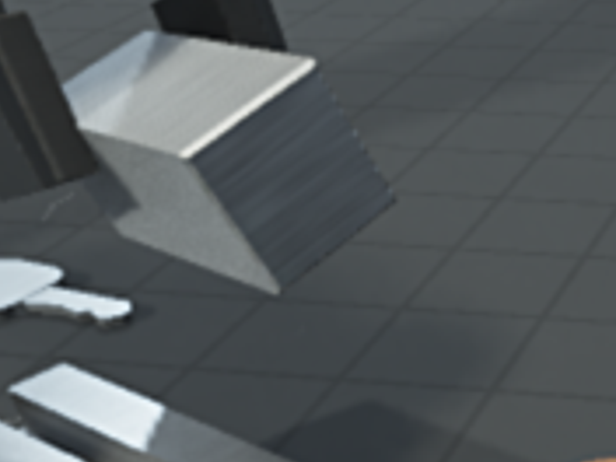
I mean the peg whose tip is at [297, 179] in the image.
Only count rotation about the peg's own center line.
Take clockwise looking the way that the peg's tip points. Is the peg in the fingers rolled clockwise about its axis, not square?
Yes
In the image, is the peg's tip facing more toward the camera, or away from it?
Toward
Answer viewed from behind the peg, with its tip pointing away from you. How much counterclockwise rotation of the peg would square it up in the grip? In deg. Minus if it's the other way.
18
